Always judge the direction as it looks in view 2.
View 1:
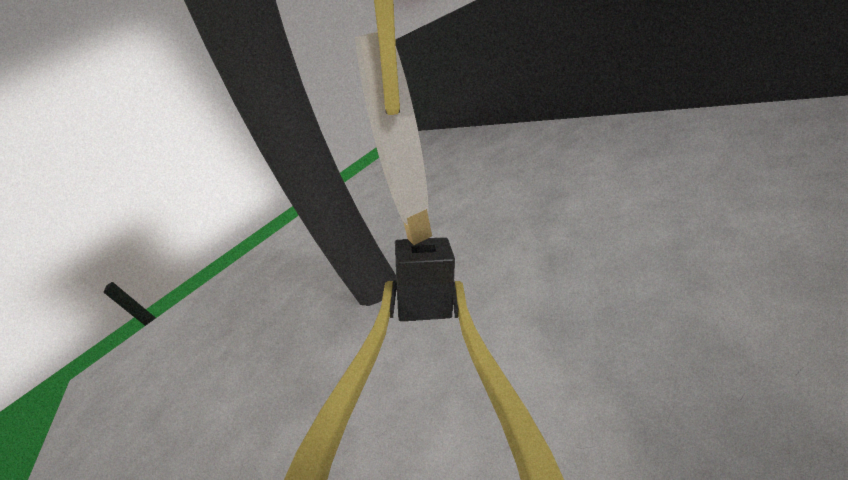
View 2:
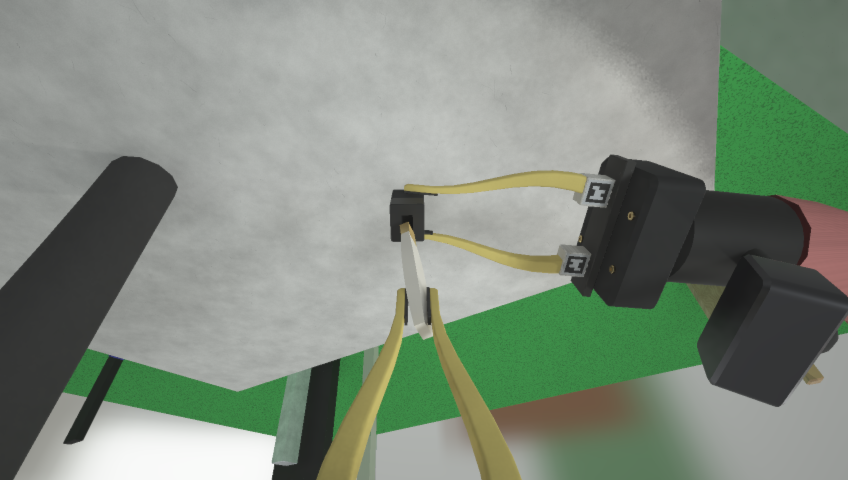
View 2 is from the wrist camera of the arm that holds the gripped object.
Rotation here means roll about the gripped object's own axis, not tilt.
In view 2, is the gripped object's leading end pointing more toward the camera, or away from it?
Away
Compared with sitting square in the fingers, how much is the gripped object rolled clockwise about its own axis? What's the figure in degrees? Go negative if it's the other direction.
-22
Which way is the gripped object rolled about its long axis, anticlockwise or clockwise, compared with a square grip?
Anticlockwise
